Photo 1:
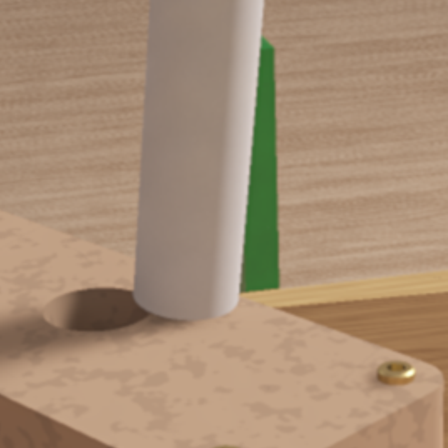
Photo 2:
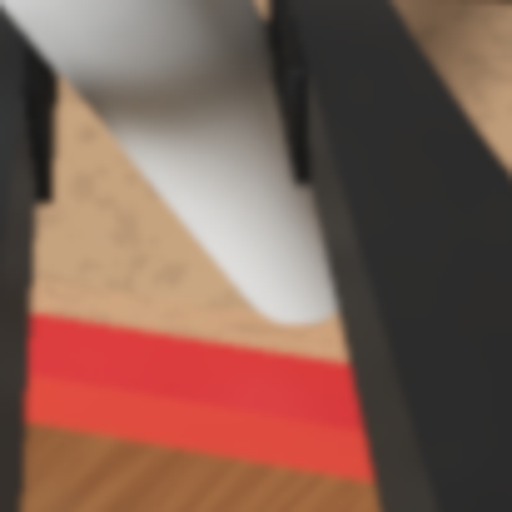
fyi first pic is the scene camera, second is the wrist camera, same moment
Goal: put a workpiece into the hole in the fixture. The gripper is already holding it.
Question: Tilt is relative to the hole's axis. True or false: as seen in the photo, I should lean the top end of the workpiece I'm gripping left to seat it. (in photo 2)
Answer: False
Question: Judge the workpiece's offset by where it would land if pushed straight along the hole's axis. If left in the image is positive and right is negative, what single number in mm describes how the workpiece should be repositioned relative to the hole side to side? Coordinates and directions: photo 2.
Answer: -8.8 mm
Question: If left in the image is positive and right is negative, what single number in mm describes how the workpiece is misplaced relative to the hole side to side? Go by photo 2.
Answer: +8.8 mm
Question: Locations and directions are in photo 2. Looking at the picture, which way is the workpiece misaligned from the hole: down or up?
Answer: Down
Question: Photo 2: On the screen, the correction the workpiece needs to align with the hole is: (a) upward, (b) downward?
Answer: (a) upward
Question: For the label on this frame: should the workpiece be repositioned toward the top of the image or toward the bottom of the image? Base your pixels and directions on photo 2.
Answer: Top
